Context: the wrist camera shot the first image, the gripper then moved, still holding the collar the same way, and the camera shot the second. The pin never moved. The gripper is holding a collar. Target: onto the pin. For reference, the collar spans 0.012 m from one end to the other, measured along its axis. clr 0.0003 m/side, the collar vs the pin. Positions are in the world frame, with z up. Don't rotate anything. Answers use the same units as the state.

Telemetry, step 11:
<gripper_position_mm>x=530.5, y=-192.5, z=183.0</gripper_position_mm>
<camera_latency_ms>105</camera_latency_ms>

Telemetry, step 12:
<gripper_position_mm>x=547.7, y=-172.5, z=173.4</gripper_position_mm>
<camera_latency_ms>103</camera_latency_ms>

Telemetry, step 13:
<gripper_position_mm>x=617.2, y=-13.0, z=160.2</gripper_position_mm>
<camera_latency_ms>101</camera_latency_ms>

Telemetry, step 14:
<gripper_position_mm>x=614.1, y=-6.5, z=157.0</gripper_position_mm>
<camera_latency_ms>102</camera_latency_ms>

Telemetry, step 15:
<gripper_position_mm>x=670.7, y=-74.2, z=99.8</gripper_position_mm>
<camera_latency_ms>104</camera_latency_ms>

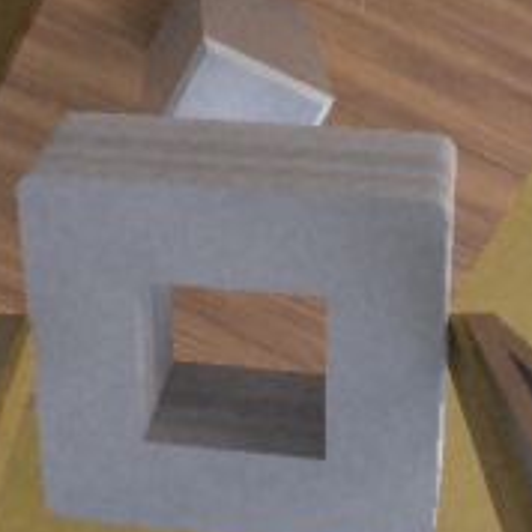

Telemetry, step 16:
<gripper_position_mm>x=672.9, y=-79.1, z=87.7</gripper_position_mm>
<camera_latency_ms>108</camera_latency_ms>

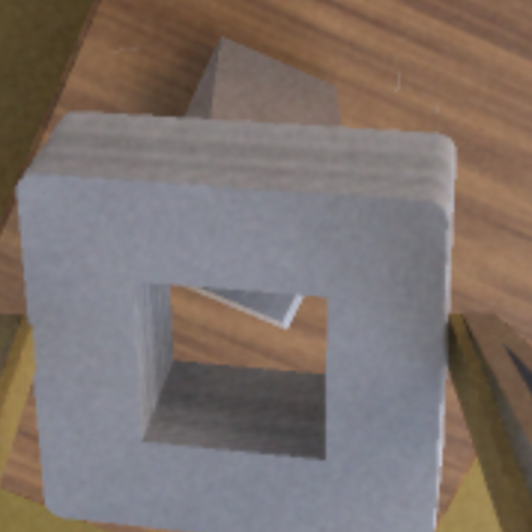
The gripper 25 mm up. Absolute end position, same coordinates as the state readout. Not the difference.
x=672.9, y=-79.1, z=112.7
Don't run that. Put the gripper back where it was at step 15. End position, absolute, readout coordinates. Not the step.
x=670.7, y=-74.2, z=99.8
